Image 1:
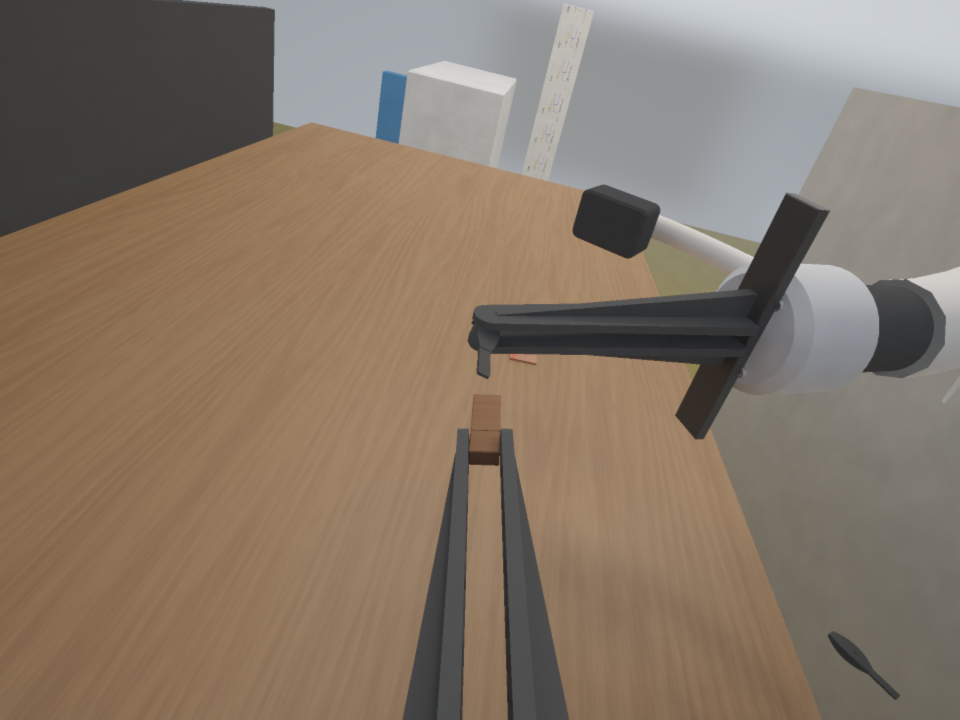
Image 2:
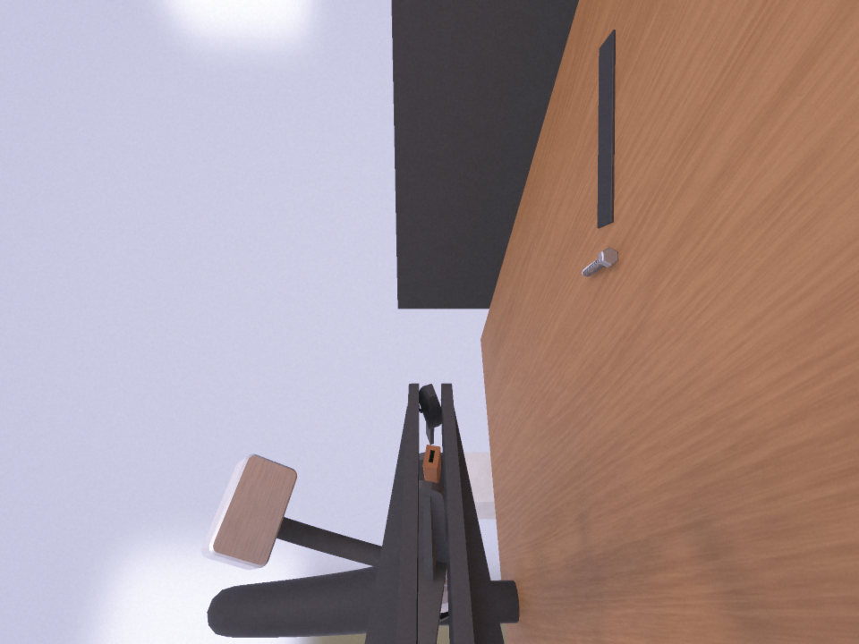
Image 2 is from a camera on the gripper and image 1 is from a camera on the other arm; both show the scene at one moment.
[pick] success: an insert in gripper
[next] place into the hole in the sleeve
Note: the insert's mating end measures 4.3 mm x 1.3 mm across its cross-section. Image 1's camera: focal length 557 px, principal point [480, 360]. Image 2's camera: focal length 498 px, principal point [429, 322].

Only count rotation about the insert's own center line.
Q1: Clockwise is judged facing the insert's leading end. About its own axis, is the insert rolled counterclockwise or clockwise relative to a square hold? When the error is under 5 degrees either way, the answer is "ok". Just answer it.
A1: Clockwise

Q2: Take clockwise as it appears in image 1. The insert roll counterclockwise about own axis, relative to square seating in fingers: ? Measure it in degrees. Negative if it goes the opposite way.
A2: -18
